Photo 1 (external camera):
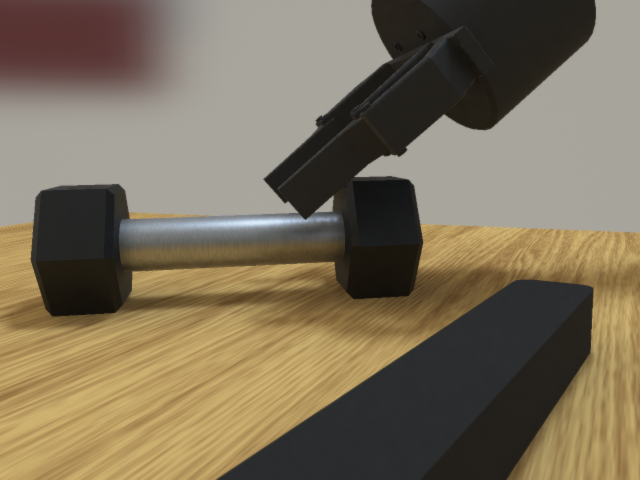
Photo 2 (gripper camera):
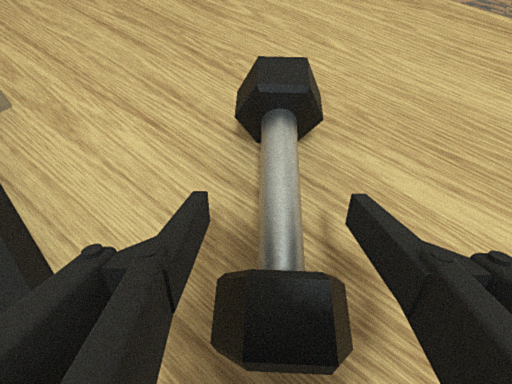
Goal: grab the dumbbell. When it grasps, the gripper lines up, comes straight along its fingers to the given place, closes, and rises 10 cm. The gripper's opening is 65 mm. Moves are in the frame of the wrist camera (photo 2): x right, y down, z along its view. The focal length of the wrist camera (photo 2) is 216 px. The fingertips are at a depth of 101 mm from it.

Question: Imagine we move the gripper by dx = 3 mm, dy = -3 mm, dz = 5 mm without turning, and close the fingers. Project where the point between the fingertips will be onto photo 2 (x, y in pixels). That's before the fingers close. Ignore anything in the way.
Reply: (282, 201)

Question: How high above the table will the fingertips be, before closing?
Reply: 44 mm

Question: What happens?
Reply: It slips out as the fingers close.
